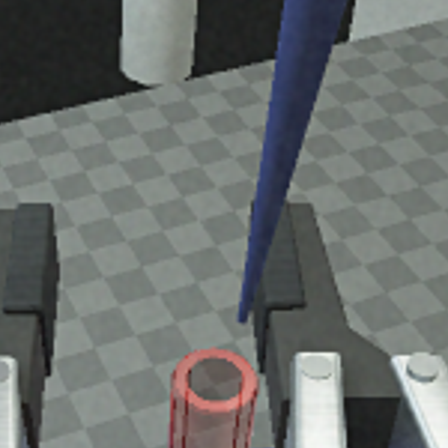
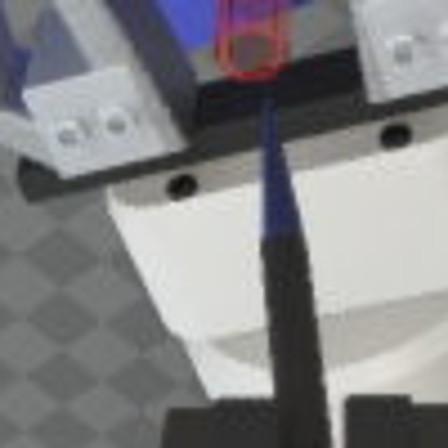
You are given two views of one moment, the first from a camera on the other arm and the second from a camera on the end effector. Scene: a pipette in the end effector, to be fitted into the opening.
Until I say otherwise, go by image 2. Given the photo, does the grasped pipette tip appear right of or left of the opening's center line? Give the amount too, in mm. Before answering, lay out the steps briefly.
Tip at (267, 101), opening at (251, 52)
Gap along the axis ≈ 10.4 mm
Pushed straight in, it lands at (268, 53)
Its miss has a component of 16.6 px right
Scale that way ≈ 7.66 px/mm
Offset = 16.6 / 7.66 = 2.2 mm
Answer: right, 2.2 mm
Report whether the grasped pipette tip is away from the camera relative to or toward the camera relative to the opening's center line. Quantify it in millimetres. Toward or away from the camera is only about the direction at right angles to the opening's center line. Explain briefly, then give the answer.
Image 2: tip at (267, 101), opening at (251, 52)
Image 1: tip at (241, 320), opening at (215, 379)
Let g be the gap along the axis, d the offset away from image 2's camera, and s the offset to the right in image 2
s ≈ 2.2 mm
In image 2 it looks 6.0 mm out along the axis: 0.57 g + 0.82 d - 0.01 s = 6.0
In image 1 it looks 6.2 mm out along the axis: 0.64 g - 0.76 d - 0.15 s = 6.2
Solving: g = 10.4 mm, d = 0.1 mm
Answer: away, 0.1 mm
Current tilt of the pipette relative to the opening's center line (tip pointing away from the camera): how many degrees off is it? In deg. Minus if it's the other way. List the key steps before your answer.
If it were straight, the pipette would be seen about 36° from end-on
It's seen about 26° from end-on
Its rear end leans 36 - 26 = 10° toward the camera, so its tip points away from the camera
Answer: 10
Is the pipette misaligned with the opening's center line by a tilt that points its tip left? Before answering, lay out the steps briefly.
Tip at (267, 101)
50 mm back along its center line: (291, 314)
If it were straight, that would be at (264, 378)
The difference has a component of 25.2 px right
At about 9.25 px/mm, that's 25.2 / 9.25 = 2.7 mm
Its rear end leans asin(2.7 / 50) = 3° that way, so its tip points left
Answer: yes
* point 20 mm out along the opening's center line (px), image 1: (228, 247)
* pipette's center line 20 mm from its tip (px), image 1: (281, 150)
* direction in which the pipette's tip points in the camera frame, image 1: [-0.10, 0.80, 0.59]
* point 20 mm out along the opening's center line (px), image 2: (249, 148)
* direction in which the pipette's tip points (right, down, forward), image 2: [-0.04, -0.63, 0.77]
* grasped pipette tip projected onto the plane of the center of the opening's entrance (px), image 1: (234, 384)
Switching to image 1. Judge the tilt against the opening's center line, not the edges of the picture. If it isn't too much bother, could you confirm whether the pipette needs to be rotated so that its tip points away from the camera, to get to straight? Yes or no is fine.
Yes
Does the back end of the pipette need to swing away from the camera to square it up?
No
